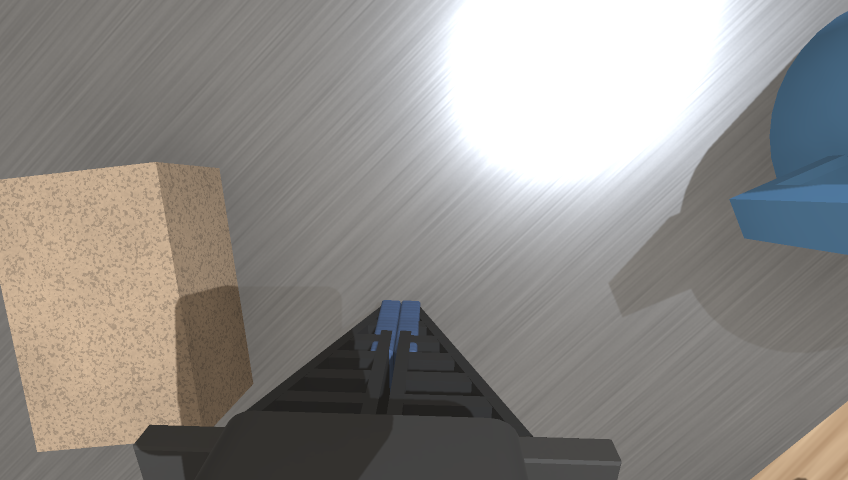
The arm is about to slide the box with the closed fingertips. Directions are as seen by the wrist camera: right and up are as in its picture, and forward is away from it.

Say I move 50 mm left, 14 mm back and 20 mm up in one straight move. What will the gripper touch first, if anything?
The box

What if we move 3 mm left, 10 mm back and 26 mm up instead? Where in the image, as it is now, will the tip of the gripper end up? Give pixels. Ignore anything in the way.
(389, 240)
